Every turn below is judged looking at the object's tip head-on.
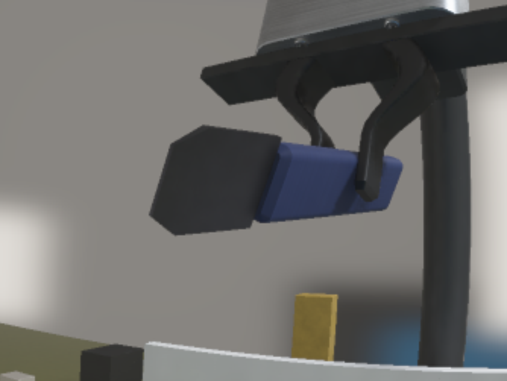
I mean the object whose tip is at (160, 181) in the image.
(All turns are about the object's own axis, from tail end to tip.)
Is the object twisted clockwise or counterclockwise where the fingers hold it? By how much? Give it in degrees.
clockwise, 25°
